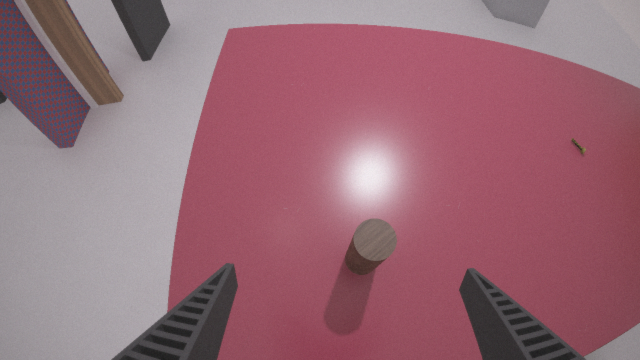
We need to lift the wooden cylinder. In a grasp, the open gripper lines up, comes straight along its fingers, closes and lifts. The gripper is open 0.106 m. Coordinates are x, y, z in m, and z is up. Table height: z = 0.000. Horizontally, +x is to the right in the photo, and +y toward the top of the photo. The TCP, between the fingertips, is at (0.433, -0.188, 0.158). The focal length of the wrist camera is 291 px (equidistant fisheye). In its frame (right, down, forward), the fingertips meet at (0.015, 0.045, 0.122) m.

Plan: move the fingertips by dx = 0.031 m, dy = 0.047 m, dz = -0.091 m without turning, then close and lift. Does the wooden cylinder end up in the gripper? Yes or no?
Yes

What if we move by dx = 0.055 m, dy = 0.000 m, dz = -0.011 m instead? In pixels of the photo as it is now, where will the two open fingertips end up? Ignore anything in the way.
(355, 280) and (532, 270)

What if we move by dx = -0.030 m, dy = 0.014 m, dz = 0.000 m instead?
(180, 242) and (401, 255)

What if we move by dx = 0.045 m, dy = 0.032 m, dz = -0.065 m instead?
(329, 243) and (470, 243)

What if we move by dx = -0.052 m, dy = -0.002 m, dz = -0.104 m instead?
(210, 290) and (340, 301)

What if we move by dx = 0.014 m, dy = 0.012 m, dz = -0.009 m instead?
(270, 254) and (474, 256)

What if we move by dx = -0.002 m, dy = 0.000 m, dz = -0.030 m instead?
(248, 282) and (437, 286)

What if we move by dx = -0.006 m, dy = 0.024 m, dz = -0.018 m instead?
(238, 234) and (434, 241)

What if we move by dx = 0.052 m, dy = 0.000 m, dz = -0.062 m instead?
(341, 289) and (485, 283)
